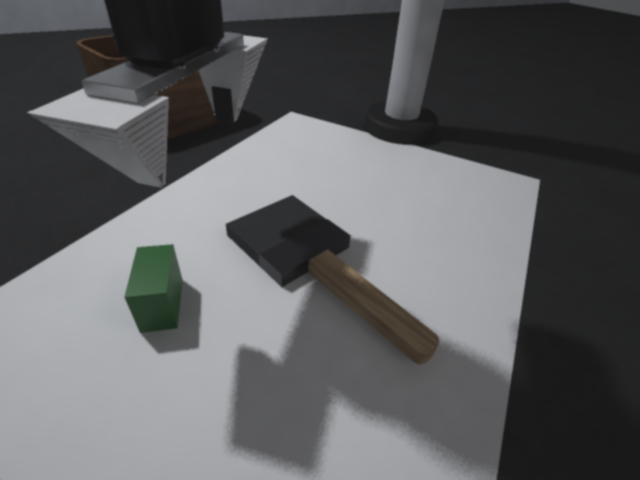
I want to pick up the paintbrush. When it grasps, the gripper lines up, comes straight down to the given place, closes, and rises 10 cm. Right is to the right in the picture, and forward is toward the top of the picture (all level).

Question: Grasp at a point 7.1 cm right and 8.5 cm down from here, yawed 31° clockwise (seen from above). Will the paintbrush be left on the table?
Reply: No.
